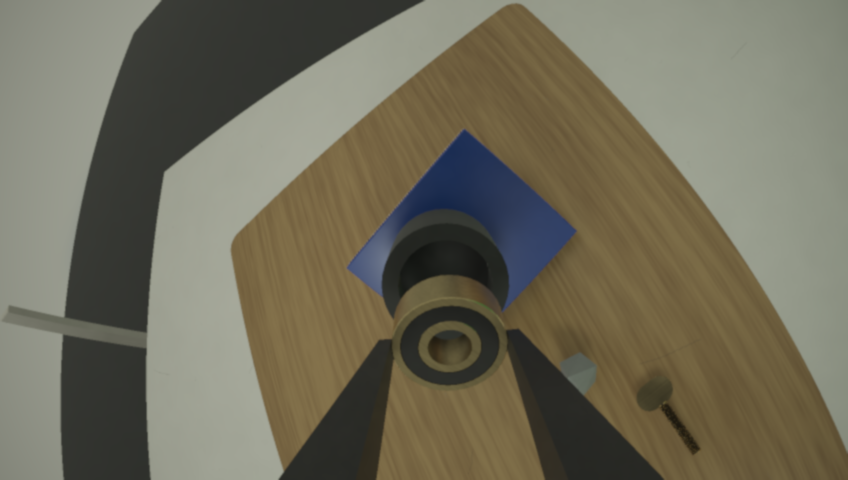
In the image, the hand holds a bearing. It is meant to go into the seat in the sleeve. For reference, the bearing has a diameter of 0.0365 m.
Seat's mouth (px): (445, 286)
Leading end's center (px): (448, 323)
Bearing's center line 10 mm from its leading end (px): (449, 340)
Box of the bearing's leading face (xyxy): [394, 275, 501, 364]
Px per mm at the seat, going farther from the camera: 2.4
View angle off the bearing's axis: 33 degrees
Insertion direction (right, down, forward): [0.02, -0.22, 0.98]
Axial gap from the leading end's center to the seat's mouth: 26.6 mm
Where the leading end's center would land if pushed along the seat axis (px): (446, 296)
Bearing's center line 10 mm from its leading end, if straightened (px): (449, 335)
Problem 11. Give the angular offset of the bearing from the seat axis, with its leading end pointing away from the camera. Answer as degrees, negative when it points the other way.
-10
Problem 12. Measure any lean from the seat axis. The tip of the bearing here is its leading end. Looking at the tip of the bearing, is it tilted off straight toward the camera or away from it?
Toward
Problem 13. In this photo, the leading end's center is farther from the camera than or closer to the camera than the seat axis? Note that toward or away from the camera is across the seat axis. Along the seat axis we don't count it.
Farther
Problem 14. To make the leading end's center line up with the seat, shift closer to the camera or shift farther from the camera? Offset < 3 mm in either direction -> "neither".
Closer
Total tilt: 10 degrees
